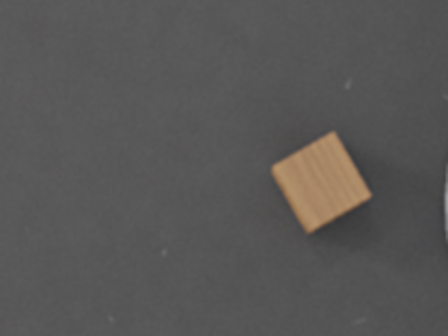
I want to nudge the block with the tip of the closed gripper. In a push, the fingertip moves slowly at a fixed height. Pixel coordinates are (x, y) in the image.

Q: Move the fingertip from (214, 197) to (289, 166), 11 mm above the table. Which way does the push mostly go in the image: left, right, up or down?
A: right

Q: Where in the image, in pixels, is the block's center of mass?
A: (320, 183)

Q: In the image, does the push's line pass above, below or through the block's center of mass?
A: Above it

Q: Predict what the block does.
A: It slides, and turns clockwise by about 30° (seen from above).
